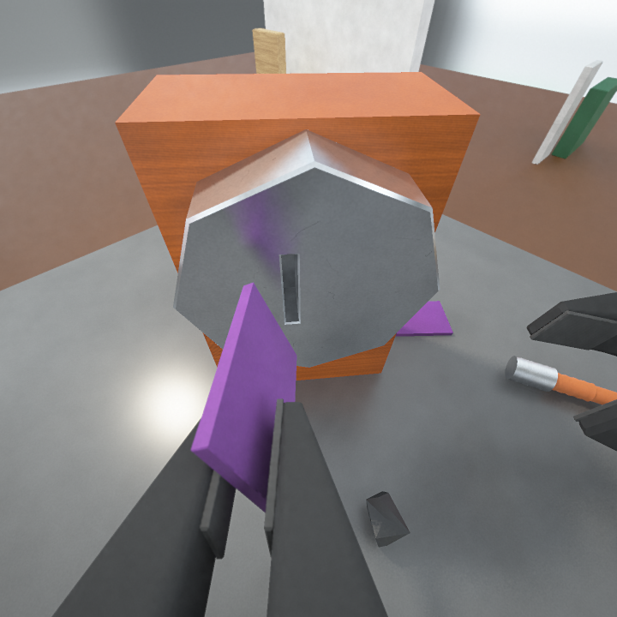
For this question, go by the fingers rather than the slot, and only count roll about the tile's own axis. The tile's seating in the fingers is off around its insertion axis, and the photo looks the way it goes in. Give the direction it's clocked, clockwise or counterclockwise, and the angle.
counterclockwise, 21.9°

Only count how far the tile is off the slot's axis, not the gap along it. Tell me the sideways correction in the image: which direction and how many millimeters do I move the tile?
Right, 6 mm

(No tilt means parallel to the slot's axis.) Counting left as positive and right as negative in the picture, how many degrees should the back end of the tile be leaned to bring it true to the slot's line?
-6.0°

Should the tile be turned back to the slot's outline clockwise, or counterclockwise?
clockwise

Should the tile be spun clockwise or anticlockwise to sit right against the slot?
clockwise

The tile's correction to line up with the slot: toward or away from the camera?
Away

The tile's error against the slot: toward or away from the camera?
Toward

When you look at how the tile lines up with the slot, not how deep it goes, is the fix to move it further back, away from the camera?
Yes

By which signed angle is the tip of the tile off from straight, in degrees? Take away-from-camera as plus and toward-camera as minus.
+12.5°

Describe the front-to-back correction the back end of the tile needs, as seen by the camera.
Leaning away from the camera

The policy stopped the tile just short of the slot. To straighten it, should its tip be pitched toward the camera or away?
Its tip should be pitched toward the camera.
